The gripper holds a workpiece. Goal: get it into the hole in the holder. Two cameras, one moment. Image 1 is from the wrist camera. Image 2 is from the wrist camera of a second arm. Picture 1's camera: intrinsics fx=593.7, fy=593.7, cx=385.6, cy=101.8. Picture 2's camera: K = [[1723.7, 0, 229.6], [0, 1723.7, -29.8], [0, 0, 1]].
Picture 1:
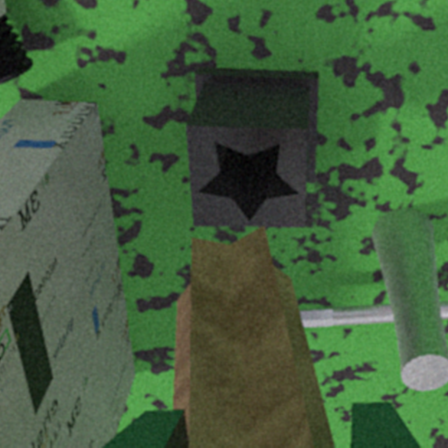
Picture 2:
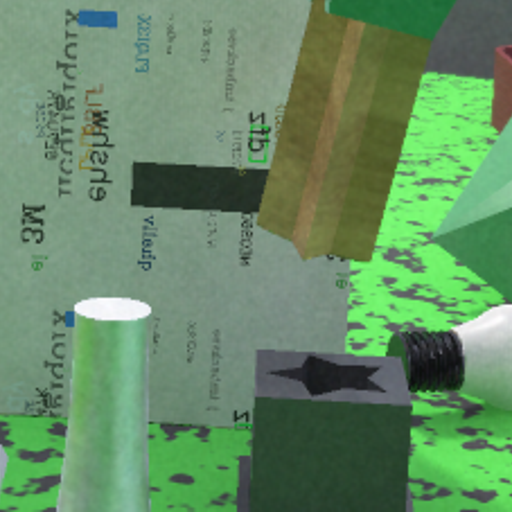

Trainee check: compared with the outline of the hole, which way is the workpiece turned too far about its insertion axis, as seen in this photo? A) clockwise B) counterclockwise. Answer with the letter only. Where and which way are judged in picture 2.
B

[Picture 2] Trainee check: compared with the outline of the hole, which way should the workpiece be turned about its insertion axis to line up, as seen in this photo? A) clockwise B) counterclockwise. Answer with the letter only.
A

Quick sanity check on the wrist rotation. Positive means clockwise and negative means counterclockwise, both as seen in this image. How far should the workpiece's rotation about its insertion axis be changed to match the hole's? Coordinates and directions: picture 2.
4.6°

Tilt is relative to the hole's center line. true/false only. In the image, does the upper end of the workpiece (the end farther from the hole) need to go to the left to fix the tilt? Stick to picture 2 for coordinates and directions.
true

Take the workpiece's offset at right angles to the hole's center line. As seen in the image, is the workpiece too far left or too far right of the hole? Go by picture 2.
Too far left

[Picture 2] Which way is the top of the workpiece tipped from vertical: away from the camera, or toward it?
toward
